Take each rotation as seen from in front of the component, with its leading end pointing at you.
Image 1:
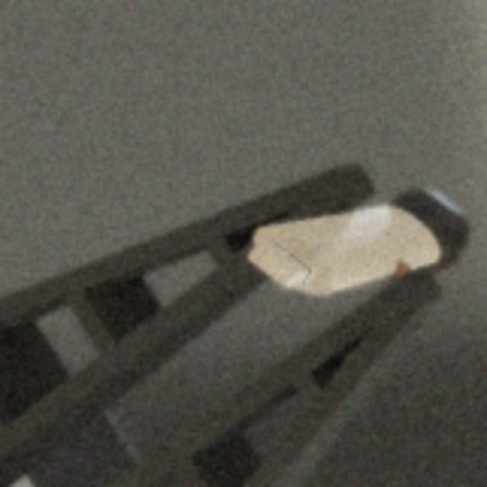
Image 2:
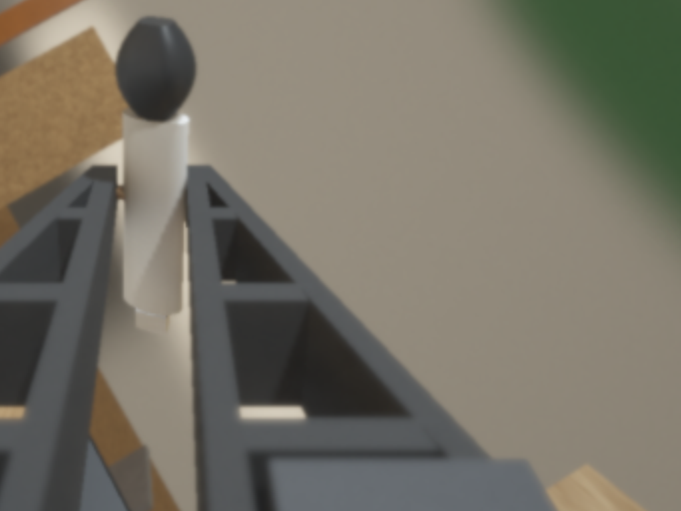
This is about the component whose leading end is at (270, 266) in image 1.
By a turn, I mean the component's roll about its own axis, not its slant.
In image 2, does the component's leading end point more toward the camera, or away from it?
away
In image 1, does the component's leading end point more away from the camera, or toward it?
toward
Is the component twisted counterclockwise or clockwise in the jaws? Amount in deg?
counterclockwise, 19.7 deg
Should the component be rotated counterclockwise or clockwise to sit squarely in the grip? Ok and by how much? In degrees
clockwise, 19.7 deg
